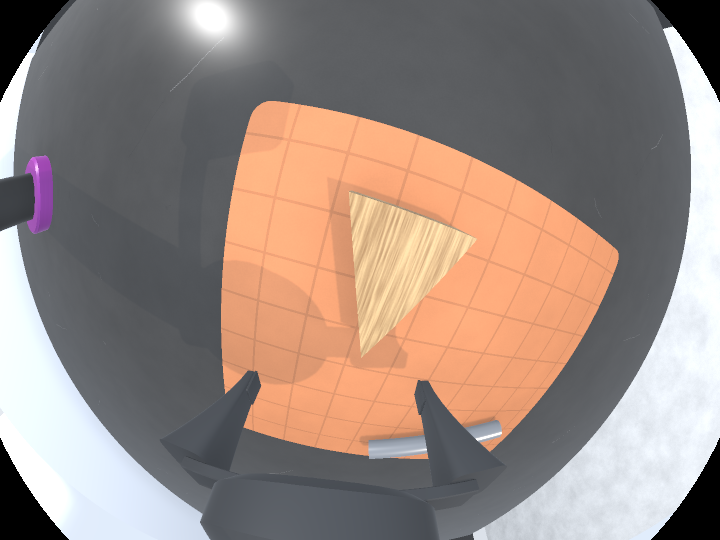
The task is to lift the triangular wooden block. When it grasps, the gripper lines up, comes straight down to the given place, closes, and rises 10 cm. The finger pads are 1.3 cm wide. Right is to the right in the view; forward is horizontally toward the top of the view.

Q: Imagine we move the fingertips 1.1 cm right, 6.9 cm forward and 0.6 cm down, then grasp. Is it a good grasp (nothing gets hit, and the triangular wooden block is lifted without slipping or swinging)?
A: Yes

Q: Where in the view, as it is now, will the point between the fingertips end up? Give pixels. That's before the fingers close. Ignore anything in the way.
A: (354, 266)

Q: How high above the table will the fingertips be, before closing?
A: 1.4 cm

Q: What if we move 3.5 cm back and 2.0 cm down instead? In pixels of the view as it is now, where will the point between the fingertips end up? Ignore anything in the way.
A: (340, 400)

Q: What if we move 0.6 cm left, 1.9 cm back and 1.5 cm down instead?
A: (329, 389)
